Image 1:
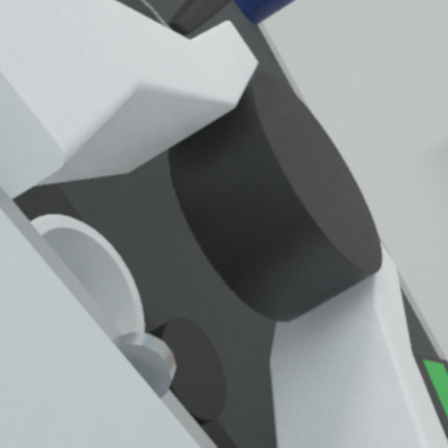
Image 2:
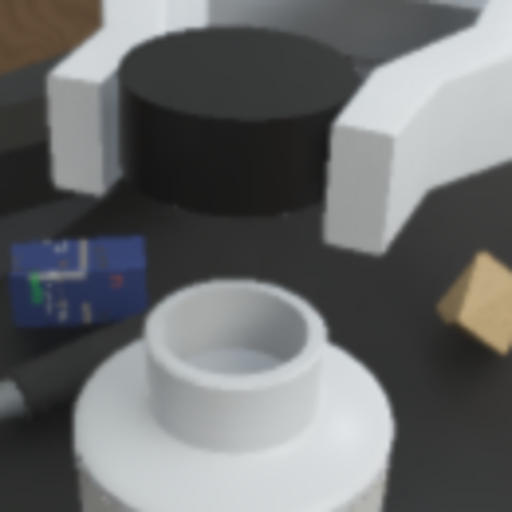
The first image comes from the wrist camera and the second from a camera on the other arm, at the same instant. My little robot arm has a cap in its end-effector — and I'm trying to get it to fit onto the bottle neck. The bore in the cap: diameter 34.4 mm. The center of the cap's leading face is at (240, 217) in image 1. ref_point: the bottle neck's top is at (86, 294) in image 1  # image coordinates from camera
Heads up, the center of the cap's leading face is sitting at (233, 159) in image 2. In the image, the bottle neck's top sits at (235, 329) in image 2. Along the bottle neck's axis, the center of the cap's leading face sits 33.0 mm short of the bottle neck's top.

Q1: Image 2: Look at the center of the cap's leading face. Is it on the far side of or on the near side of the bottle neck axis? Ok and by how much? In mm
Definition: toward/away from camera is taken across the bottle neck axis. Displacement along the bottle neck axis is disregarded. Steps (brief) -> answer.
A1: Image 2: leading end at (233, 159), bottle neck at (235, 329)
Image 1: leading end at (240, 217), bottle neck at (86, 294)
Let g be the gap along the axis, d the offset away from image 2's camera, and s the offset to the right in image 2
s ≈ -0.8 mm
In image 2 it looks 27.8 mm out along the axis: 0.81 g + 0.59 d = 27.8
In image 1 it looks 26.5 mm out along the axis: 0.82 g - 0.44 d - 0.36 s = 26.5
Solving: g = 33.0 mm, d = 1.9 mm
Answer: far side, 1.9 mm
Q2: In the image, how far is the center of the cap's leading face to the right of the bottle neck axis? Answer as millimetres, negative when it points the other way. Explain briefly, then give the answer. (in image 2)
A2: Leading end at (233, 159), bottle neck at (235, 329)
Gap along the axis ≈ 33.0 mm
Pushed straight on, it lands at (230, 322)
Its miss has a component of 4.7 px left
Scale that way ≈ 5.55 px/mm
Offset = 4.7 / 5.55 = 0.8 mm
Answer: -0.8
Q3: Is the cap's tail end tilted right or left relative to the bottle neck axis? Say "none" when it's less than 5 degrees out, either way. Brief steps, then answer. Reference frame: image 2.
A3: Leading end at (233, 159)
10 mm back along its center line: (236, 104)
If it were straight, that would be at (235, 104)
The difference has a component of 1.5 px right
At about 6.29 px/mm, that's 1.5 / 6.29 = 0.2 mm
Its tail end leans asin(0.2 / 10) = 1° that way, so its leading end points left
Answer: none
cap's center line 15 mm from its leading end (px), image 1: (313, 173)
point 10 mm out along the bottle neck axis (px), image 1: (130, 268)
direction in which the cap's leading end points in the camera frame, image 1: [-0.83, 0.53, 0.17]
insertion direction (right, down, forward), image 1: [-0.85, 0.51, 0.16]
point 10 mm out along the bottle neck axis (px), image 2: (236, 282)
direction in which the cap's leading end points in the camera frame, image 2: [-0.07, 0.76, 0.64]
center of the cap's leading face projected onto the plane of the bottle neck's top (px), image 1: (88, 306)
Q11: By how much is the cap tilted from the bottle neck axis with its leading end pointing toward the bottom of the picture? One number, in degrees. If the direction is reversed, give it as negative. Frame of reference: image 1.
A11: 1
